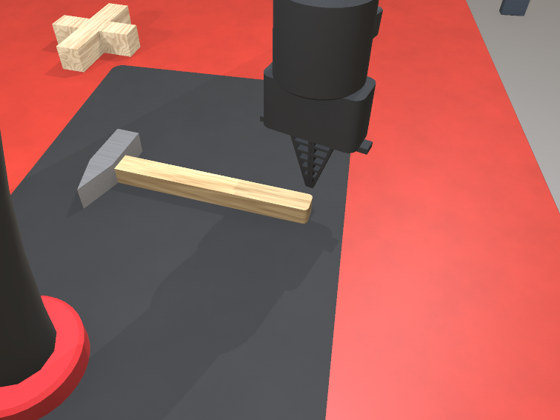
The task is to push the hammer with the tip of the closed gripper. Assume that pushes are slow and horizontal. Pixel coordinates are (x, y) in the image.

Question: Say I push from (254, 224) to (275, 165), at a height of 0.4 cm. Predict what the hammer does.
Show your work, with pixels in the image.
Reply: In the image, it goes mostly up.
The center of mass is at (123, 165). Projected to the push's height, it's at (124, 170).
The push's line passes right of the center of mass.
Pushing up, right of the center of mass, turns it counterclockwise.
Answer: It slides, and turns counterclockwise by about 25° (seen from above).
